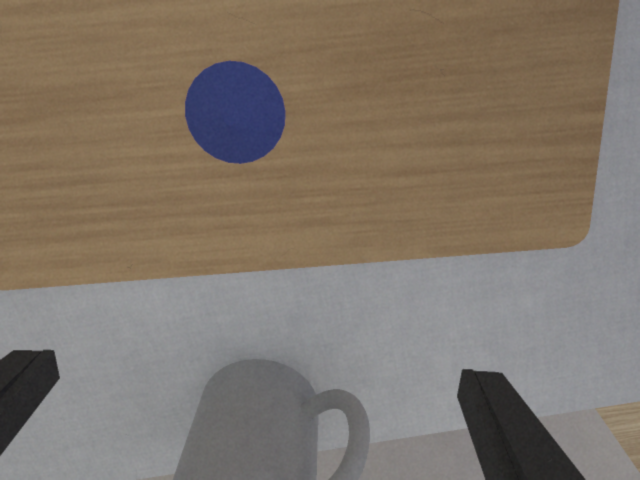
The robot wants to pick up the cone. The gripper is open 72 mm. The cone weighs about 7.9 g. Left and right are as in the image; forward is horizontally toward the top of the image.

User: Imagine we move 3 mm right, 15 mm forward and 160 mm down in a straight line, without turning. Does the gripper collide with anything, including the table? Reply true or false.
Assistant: true
